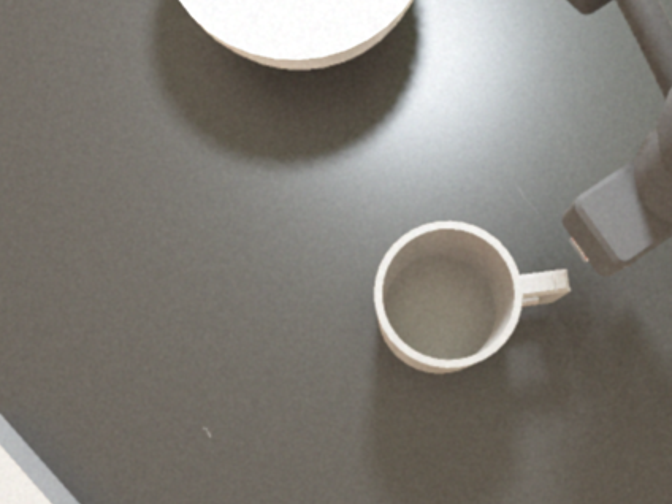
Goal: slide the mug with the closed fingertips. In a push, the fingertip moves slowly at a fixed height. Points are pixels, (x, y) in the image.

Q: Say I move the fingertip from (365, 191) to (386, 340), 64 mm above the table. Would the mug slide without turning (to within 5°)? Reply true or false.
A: false

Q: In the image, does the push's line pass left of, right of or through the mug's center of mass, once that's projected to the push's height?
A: Left of it
